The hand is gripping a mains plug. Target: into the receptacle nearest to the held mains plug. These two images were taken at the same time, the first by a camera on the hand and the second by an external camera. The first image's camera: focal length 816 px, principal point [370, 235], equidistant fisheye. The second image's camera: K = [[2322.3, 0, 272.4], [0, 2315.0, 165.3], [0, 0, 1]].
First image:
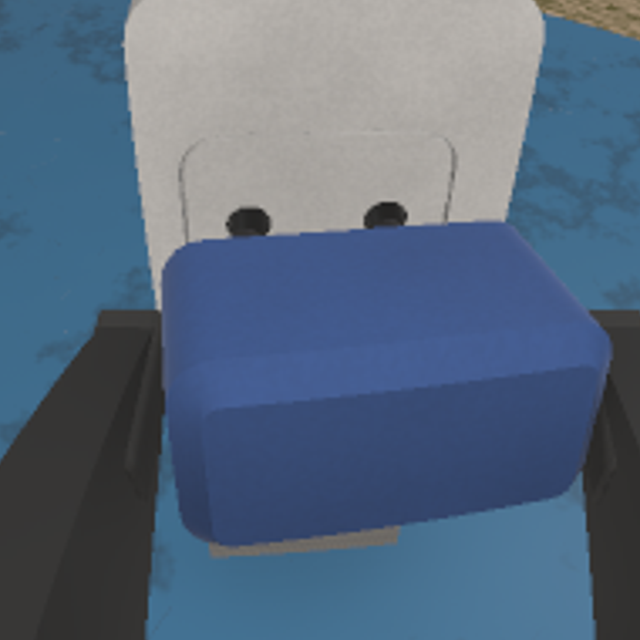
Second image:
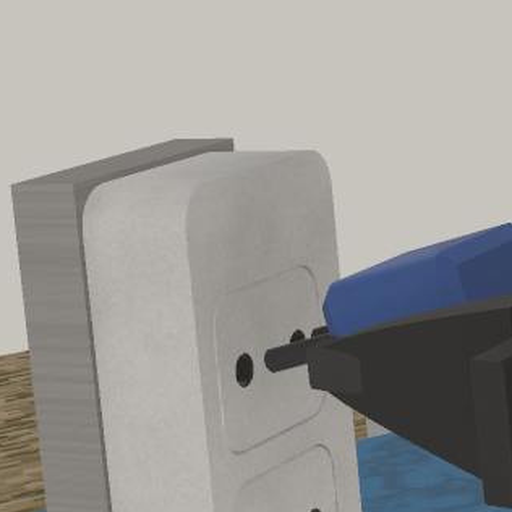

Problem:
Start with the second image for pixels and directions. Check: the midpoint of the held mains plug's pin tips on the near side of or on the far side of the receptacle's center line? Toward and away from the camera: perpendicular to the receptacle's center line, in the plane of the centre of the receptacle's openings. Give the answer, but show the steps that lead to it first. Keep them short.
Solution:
The second image: tip at [292, 350], receptacle at [271, 358]
The first image: tip at [316, 236], receptacle at [317, 221]
Let g be the gap along the axis, d the offset away from the second image's camera, and s the offset downward in the second image
s ≈ -1.5 mm
In the second image it looks 3.8 mm out along the axis: 0.85 g + 0.52 d = 3.8
In the first image it looks -0.5 mm across the axis (right is positive): 0.92 d - 0.39 s = -0.5
Solving: g = 5.2 mm, d = -1.2 mm
Answer: Near side

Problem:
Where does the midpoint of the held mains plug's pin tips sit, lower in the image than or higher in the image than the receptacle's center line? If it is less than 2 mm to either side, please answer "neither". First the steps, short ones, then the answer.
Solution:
Tip at [292, 350], receptacle at [271, 358]
Gap along the axis ≈ 5.2 mm
Pushed straight in, it lands at [268, 349]
Its miss has a component of 8.0 px toward the top of the picture
Scale that way ≈ 5.43 px/mm
Offset = 8.0 / 5.43 = 1.5 mm
Answer: neither

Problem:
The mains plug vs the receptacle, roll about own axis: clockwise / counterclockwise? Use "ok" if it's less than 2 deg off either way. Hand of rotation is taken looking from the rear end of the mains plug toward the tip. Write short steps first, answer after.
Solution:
Across its tip, its midline runs from [289, 339] to [296, 361]
Matched to the receptacle, that would run from [289, 340] to [296, 361]
So it's rolled about 1° clockwise
Answer: ok

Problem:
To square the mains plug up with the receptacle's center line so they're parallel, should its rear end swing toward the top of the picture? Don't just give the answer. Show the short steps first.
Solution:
Tip at [292, 350]
30 mm back along its center line: [435, 312]
If it were straight, that would be at [438, 356]
The difference has a component of 44.3 px toward the top of the picture
At about 5.67 px/mm, that's 44.3 / 5.67 = 7.8 mm
Its rear end leans asin(7.8 / 30) = 15° that way, so its tip points toward the bottom of the picture
Answer: No
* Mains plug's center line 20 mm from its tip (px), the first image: [348, 316]
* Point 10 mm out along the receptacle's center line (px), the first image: [325, 271]
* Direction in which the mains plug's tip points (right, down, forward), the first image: [-0.23, -0.44, 0.87]
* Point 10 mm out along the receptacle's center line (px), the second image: [318, 359]
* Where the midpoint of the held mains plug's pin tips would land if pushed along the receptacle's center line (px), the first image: [312, 212]
